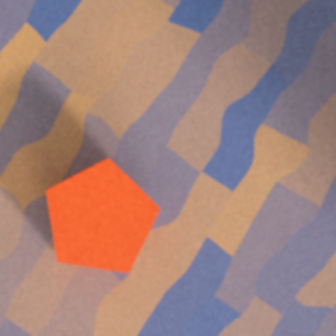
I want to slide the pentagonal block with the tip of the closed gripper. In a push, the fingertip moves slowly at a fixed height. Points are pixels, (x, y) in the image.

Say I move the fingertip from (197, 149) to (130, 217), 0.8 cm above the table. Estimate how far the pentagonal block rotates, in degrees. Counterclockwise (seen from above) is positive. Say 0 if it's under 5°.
-43
